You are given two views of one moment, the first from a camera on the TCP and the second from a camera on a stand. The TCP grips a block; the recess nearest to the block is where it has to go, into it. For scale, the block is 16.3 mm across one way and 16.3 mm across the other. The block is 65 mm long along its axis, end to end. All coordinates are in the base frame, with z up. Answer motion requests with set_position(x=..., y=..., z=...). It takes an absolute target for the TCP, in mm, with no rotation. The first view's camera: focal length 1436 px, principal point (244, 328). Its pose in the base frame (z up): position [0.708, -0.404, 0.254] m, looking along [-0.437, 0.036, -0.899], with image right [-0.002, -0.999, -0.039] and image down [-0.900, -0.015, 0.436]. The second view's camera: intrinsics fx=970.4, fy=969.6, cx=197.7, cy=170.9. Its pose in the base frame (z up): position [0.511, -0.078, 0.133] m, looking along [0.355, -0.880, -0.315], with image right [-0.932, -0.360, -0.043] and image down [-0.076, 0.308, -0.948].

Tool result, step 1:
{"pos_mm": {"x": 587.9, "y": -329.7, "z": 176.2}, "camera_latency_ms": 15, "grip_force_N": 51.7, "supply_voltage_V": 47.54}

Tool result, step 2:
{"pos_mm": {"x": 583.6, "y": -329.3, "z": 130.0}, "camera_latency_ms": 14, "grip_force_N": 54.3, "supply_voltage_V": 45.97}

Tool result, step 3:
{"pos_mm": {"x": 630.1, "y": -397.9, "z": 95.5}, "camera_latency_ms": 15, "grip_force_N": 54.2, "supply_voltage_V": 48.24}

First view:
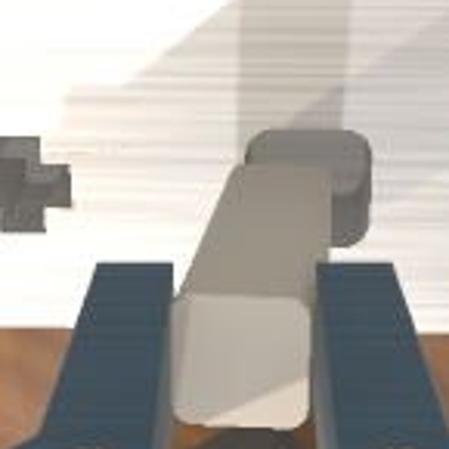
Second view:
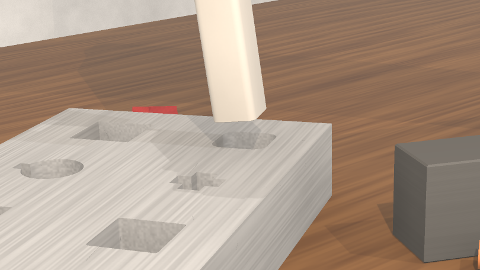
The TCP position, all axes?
{"x": 630.1, "y": -397.9, "z": 95.5}
